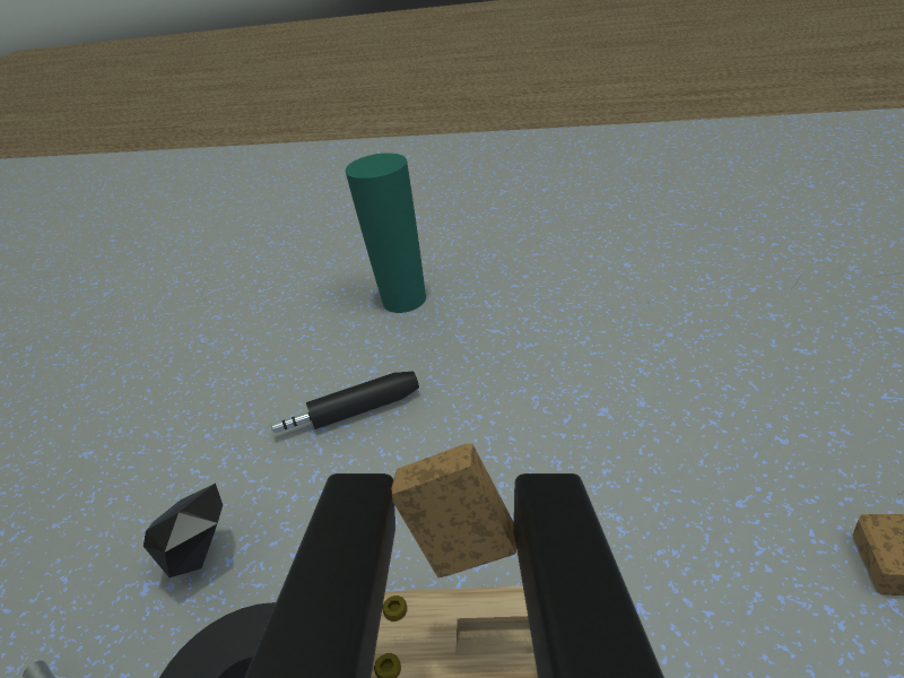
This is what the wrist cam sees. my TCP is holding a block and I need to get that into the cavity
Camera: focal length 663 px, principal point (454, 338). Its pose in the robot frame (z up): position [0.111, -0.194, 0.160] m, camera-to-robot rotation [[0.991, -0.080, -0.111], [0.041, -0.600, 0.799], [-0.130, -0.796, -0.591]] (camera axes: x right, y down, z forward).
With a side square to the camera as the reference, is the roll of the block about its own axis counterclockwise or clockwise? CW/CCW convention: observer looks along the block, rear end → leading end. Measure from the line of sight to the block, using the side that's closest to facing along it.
clockwise

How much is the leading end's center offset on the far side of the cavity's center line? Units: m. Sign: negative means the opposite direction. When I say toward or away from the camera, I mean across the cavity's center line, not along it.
0.000

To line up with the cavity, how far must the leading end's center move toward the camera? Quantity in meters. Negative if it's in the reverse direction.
0.000

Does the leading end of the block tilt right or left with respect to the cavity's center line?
right

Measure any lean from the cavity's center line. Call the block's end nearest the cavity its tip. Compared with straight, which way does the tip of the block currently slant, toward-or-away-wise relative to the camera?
Toward the camera

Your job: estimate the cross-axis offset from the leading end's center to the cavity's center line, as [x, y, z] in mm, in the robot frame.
[0.2, 0.2, 0.0]

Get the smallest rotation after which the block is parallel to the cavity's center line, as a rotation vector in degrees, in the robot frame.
[14, 19, 0]

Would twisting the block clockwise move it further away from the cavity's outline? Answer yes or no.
No

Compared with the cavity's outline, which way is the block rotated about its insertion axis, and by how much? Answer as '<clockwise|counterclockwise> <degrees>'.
counterclockwise 2.0

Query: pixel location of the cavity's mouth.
(494, 635)

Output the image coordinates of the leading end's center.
(479, 555)

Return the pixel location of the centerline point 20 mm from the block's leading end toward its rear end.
(438, 481)

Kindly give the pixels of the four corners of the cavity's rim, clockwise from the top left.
(457, 618), (532, 615), (534, 653), (455, 655)

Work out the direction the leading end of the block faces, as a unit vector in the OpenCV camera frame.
[0.43, 0.85, 0.31]

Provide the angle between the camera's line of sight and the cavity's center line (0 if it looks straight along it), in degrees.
29.5 degrees

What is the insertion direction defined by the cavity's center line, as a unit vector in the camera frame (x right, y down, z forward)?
[0.13, 0.80, 0.59]

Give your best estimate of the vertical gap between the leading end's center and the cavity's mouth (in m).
0.033 m

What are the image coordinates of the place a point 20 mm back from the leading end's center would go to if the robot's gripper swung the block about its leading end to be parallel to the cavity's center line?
(468, 493)

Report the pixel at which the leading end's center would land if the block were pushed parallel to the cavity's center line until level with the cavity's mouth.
(493, 636)
